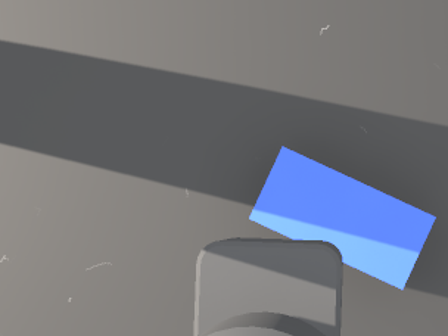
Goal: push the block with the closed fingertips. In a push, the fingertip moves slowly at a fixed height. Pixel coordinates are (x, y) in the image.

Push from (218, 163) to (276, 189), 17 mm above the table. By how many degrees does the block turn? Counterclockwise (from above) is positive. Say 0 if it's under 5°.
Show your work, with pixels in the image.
In the image, it goes mostly right.
The center of mass is at (342, 217).
The push's line passes through the center of mass.
Pushing right, through the center of mass, slides it with almost no turn.
Answer: 0
